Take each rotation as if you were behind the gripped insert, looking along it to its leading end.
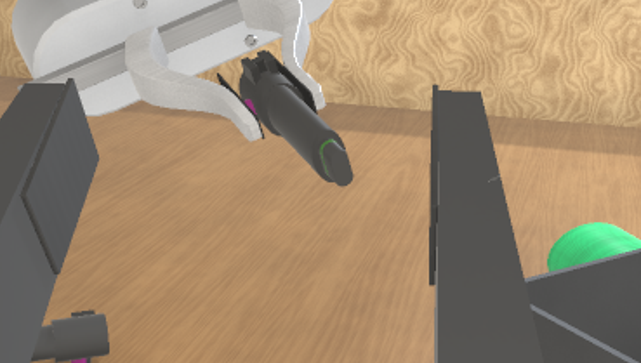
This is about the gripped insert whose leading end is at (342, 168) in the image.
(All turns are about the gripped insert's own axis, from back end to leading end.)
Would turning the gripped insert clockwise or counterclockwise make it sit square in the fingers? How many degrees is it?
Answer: 0°
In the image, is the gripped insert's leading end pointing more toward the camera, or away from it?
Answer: toward
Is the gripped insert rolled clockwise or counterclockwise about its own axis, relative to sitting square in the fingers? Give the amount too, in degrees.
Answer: 0°
